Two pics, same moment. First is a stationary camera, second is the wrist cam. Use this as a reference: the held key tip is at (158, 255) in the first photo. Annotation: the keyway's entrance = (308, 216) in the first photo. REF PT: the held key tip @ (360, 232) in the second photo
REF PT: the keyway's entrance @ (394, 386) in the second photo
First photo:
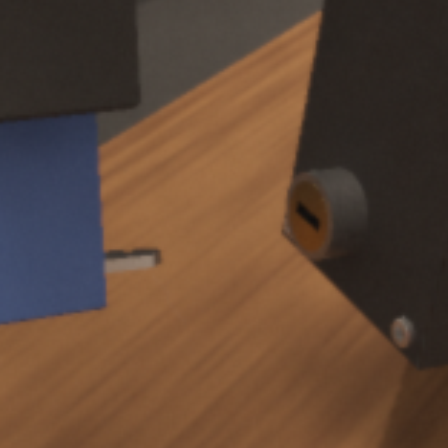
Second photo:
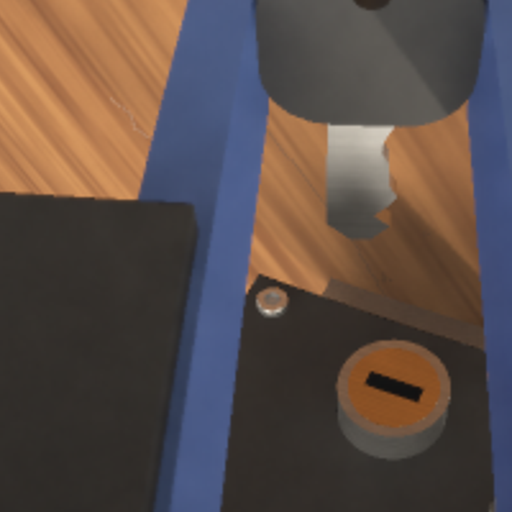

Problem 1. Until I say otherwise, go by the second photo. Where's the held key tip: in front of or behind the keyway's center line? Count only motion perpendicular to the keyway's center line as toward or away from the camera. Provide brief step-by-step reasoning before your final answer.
The second photo: leading end at (360, 232), keyway at (394, 386)
The first photo: leading end at (158, 255), keyway at (308, 216)
Let g be the gap along the axis, d the offset away from the second photo's camera, and s the offset to the right in the second photo
s ≈ -5.8 mm
In the second photo it looks 19.7 mm out along the axis: 0.49 g + 0.87 d + 0.03 s = 19.7
In the first photo it looks 29.0 mm out along the axis: 0.86 g + 0.12 d + 0.5 s = 29.0
Solving: g = 36.8 mm, d = 2.1 mm
=> behind

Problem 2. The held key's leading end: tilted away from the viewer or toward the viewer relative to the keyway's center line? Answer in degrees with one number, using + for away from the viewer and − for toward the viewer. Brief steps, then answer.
If it were straight, the held key would be seen about 39° from end-on
It's seen about 37° from end-on
Its rear end leans 39 - 37 = 2° toward the viewer, so its leading end points away from the viewer
=> 2

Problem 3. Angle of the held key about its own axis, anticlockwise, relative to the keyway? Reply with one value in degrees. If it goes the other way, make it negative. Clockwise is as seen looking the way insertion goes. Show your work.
Across its leading end, its midline runs from (350, 231) to (370, 232)
Matched to the keyway, that would run from (351, 229) to (369, 235)
So it's rolled about 21° anticlockwise
=> 21

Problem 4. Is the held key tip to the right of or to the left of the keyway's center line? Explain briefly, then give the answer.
Leading end at (360, 232), keyway at (394, 386)
Gap along the axis ≈ 36.8 mm
Pushed straight in, it lands at (357, 374)
Its miss has a component of 36.8 px to the left
Scale that way ≈ 6.32 px/mm
Offset = 36.8 / 6.32 = 5.8 mm
=> left
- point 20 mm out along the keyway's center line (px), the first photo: (221, 228)
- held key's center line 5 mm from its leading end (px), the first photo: (134, 258)
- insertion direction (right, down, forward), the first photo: [0.93, -0.13, 0.36]
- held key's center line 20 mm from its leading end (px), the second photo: (365, 126)
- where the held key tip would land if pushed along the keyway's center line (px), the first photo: (324, 231)
